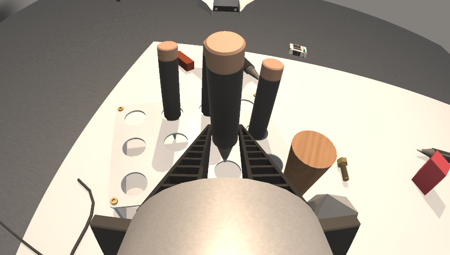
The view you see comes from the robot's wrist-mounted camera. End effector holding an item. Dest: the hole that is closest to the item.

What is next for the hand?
Tilt the item's top 3 deg right and 12 deg away from the camera, pivoting on its bottom. Shift the item 3.8 mm right and 3.8 mm towards the camera. Then guide it straight in.
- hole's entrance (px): (227, 171)
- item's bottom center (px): (224, 161)
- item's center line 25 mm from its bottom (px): (224, 147)
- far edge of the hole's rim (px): (229, 160)
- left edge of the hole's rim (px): (214, 169)
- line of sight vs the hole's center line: 34 deg
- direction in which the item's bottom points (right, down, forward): [0.00, 0.55, 0.83]
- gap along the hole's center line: 8.6 mm
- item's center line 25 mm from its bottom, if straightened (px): (227, 142)
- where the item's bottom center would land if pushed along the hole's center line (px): (224, 167)
